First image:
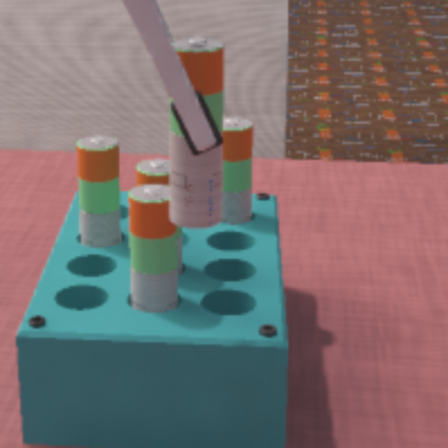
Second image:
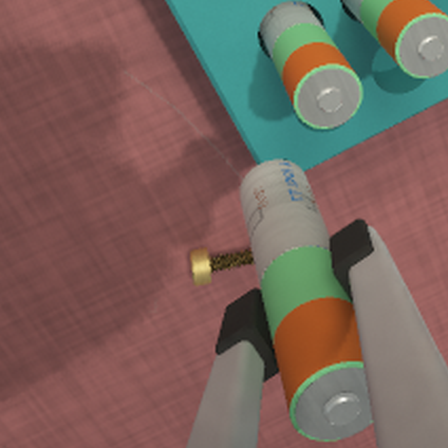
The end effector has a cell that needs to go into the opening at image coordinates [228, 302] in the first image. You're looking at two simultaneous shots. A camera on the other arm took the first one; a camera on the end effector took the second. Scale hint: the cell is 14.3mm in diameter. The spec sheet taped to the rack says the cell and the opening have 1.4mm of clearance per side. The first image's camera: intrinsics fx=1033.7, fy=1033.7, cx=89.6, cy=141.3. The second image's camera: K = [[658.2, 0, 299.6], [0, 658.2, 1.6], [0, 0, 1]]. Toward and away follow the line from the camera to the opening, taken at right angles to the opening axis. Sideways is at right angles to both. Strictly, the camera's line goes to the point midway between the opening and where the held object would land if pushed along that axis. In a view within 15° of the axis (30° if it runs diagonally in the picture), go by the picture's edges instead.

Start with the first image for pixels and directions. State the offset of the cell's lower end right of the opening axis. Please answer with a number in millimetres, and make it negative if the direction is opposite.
-9.6
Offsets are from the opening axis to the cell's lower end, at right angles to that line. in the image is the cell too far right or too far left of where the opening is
too far left
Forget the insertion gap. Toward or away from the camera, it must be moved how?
Away from the camera
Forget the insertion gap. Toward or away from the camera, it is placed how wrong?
Too much toward the camera
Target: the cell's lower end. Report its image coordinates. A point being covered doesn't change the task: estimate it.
[196, 219]
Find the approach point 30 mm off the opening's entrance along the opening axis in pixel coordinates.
[229, 211]
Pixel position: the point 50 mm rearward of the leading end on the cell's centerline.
[197, 44]
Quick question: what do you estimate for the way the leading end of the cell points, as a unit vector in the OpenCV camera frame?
[0.03, 0.95, 0.32]
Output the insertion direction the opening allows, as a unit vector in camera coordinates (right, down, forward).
[0.04, 0.95, 0.32]
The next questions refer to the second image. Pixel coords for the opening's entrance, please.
[325, 103]
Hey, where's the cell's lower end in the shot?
[273, 188]
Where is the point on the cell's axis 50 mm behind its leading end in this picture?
[341, 404]
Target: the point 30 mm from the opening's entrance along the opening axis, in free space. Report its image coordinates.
[360, 167]
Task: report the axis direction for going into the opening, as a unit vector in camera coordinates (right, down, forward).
[-0.22, -0.32, 0.92]
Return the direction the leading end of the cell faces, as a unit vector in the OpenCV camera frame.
[-0.22, -0.33, 0.92]
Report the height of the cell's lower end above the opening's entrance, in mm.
34.9 mm
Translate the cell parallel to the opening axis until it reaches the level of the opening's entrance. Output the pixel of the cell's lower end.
[248, 108]
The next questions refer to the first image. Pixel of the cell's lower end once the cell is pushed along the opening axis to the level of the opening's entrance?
[196, 330]
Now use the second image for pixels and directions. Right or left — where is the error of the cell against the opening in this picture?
Left
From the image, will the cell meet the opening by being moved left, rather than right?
No
